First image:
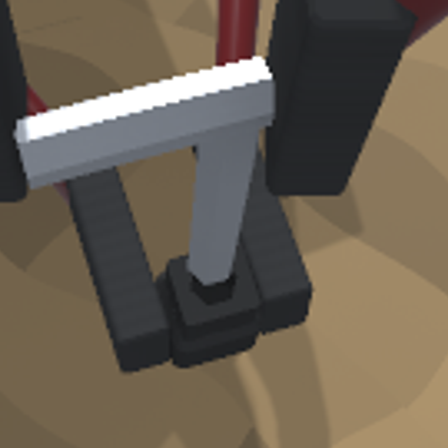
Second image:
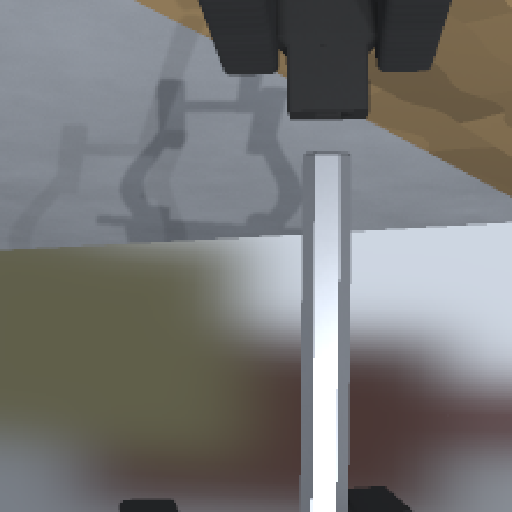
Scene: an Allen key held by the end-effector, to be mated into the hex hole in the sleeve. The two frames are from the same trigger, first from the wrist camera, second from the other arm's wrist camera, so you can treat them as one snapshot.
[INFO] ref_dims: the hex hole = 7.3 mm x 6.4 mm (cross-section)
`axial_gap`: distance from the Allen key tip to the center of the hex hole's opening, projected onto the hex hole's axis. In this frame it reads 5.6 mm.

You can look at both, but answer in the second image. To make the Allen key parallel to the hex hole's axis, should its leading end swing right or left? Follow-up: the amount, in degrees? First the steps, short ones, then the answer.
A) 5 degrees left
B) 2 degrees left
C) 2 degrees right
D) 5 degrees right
Leading end at [327, 152]
50 mm back along its center line: [324, 491]
If it were straight, that would be at [334, 493]
The difference has a component of 10.2 px left
At about 6.74 px/mm, that's 10.2 / 6.74 = 1.5 mm
Its rear end leans asin(1.5 / 50) = 2° that way, so its leading end points right
Final answer: B
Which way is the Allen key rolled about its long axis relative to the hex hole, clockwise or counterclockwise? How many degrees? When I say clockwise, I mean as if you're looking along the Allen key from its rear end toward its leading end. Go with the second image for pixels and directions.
clockwise, 1 degree
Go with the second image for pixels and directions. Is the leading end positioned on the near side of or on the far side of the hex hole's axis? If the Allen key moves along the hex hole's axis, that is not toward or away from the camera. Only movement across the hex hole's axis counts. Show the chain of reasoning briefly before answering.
The second image: leading end at [327, 152], hex hole at [328, 115]
The first image: leading end at [210, 263], hex hole at [213, 282]
Let g be the gap along the axis, d the offset away from the second image's camera, and s the offset to the right in the second image
s ≈ -0.3 mm
In the second image it looks 5.4 mm out along the axis: 0.99 g + 0.12 d = 5.4
In the first image it looks 2.7 mm out along the axis: 0.28 g - 0.83 d + 0.48 s = 2.7
Solving: g = 5.6 mm, d = -1.5 mm
Final answer: near side
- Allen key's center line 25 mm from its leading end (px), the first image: [218, 211]
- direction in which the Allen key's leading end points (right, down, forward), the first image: [0.02, 0.15, 0.99]
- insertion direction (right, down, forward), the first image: [0.00, 0.18, 0.98]
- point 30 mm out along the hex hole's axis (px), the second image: [333, 320]
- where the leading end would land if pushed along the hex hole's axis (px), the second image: [326, 114]
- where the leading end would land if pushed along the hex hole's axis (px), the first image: [208, 274]
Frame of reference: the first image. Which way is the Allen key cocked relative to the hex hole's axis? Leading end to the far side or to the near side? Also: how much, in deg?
far side, 2 degrees
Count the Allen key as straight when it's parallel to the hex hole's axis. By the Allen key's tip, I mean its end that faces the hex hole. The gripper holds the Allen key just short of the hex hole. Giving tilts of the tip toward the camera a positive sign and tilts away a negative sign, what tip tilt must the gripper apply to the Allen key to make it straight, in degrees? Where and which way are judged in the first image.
+2°
